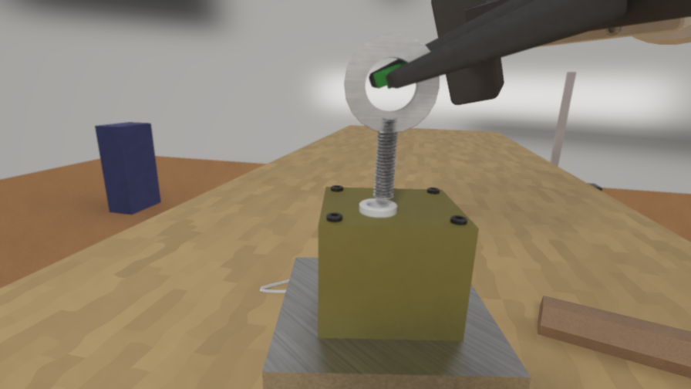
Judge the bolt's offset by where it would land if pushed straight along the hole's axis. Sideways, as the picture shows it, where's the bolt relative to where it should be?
Too far right
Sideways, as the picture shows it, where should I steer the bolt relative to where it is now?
Further left
